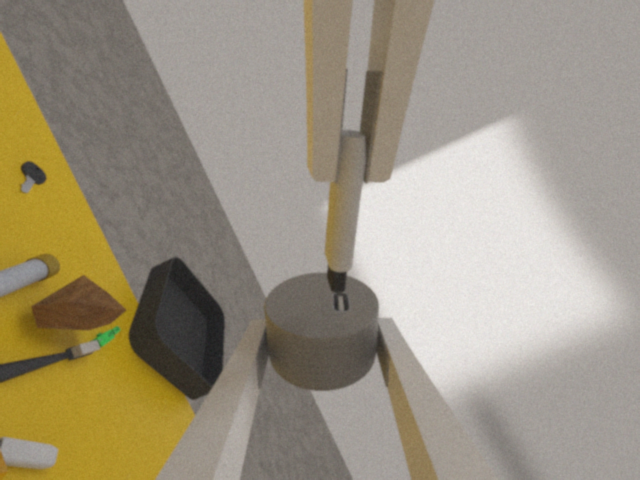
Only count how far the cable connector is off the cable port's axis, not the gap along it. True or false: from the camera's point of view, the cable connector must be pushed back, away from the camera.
True

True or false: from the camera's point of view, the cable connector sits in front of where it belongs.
True

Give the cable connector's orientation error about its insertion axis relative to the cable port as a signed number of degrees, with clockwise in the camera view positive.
-8°

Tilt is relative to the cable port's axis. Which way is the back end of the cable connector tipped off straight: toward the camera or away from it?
The back end is tipped toward the camera.

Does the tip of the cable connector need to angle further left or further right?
Further right

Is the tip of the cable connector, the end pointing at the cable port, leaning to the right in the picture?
No

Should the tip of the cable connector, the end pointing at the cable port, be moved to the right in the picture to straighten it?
Yes

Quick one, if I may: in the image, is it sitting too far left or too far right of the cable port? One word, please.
left

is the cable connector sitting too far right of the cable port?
no
